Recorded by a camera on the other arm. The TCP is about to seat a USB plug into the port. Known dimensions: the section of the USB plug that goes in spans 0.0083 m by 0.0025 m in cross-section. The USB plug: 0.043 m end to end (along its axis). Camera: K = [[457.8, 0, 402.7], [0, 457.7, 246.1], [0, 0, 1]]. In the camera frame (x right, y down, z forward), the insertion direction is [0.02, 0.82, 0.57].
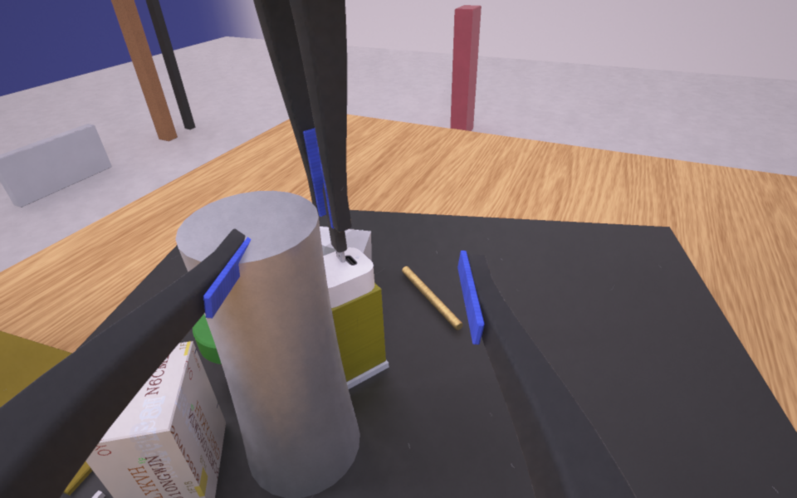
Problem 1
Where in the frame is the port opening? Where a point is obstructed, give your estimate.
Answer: [350, 260]
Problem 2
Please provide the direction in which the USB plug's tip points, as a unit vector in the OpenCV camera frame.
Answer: [0.05, 0.84, 0.54]
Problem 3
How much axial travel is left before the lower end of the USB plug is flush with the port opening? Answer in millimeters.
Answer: 1.5 mm
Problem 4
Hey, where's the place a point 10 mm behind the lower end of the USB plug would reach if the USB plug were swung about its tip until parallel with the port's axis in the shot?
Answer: [339, 242]
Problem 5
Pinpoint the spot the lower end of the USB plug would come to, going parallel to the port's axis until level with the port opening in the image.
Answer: [341, 261]
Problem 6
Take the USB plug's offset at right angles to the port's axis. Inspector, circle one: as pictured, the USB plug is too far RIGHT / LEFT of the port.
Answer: Left
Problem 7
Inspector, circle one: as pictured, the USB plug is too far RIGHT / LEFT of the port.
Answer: Left
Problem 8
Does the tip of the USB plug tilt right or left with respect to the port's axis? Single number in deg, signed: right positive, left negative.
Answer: 1
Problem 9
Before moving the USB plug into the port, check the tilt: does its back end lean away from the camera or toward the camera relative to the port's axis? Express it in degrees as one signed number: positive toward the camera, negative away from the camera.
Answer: -3
